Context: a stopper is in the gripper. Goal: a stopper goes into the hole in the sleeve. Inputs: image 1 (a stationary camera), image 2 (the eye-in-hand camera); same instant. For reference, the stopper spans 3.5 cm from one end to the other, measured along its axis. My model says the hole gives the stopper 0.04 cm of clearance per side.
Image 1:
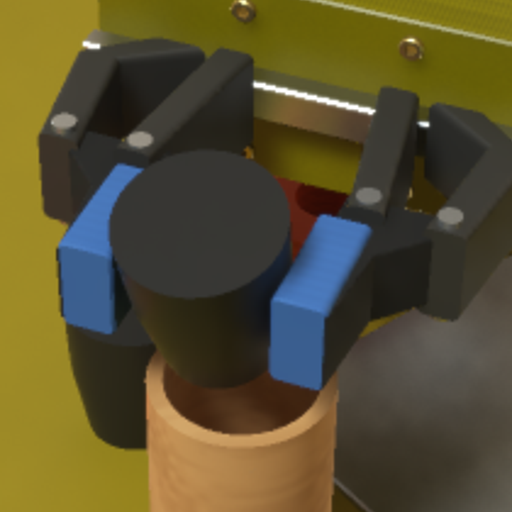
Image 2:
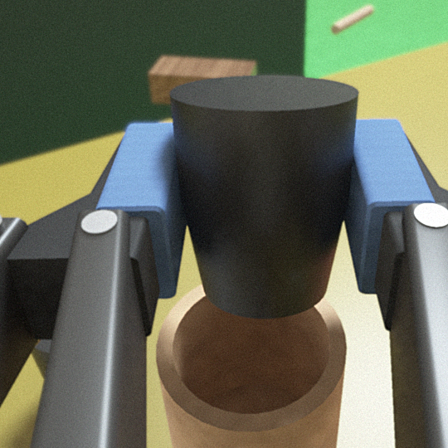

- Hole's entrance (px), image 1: (242, 378)
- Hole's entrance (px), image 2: (251, 339)
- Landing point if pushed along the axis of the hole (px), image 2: (266, 327)
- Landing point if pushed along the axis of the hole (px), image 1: (222, 384)

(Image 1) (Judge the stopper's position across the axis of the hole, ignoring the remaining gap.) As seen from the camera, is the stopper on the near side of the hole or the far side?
near

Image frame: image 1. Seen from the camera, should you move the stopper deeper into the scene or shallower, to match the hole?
Deeper
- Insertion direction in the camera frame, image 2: [0.01, 0.84, 0.54]
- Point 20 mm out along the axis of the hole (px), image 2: (248, 262)
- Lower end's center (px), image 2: (265, 282)
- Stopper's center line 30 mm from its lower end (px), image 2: (264, 121)
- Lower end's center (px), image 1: (222, 335)

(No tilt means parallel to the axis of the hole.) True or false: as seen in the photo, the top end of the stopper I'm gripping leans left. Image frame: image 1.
True

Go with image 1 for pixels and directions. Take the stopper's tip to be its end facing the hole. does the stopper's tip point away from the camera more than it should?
yes

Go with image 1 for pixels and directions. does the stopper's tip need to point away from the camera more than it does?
no
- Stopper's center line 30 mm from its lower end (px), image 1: (202, 240)

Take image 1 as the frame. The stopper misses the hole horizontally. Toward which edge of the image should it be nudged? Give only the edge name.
right

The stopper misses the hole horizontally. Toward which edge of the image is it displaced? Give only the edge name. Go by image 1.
left

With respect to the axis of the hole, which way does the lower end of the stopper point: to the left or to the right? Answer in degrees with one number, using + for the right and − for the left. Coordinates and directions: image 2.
-1

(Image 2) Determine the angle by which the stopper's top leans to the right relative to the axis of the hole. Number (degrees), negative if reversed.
1
